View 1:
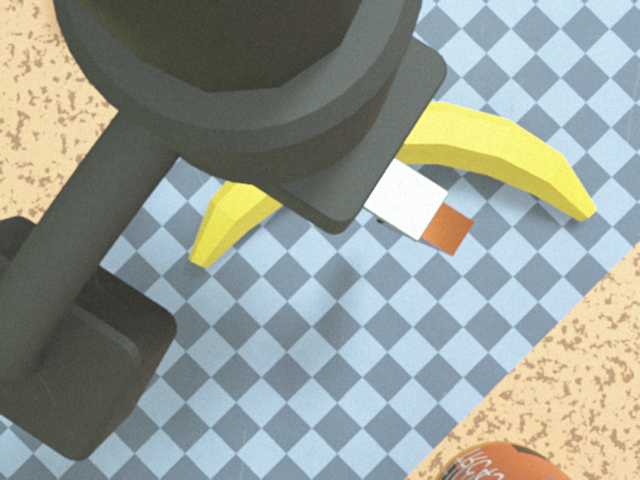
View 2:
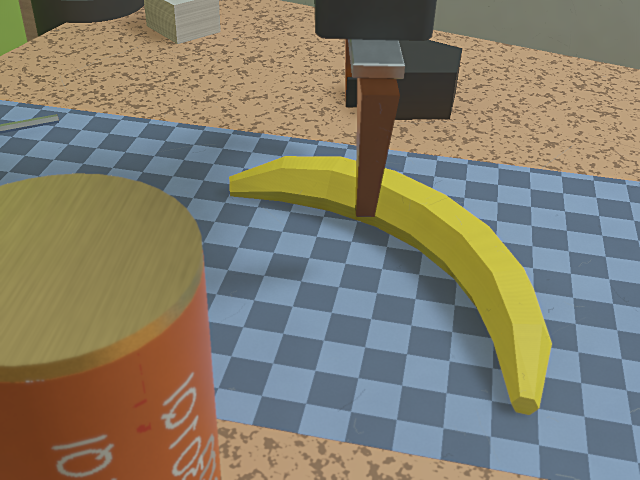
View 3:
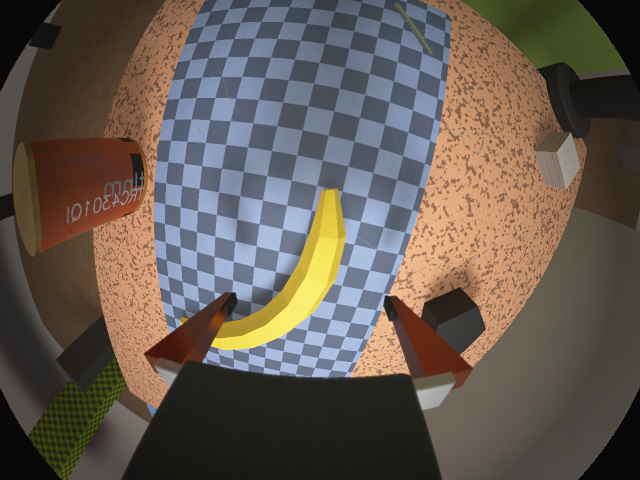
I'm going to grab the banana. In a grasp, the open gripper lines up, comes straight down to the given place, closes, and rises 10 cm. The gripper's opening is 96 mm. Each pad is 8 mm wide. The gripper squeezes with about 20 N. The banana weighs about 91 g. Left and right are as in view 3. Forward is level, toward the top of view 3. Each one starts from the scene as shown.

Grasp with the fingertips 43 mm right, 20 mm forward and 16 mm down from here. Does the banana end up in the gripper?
No.

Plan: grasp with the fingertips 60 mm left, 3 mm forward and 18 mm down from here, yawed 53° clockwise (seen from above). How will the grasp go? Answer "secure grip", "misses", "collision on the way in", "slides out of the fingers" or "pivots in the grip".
collision on the way in

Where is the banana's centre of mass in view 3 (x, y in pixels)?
(265, 309)

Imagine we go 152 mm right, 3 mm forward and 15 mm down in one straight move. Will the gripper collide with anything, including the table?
No

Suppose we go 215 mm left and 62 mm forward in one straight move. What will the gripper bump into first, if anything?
The can

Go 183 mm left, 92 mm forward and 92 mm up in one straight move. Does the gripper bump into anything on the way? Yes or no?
Yes
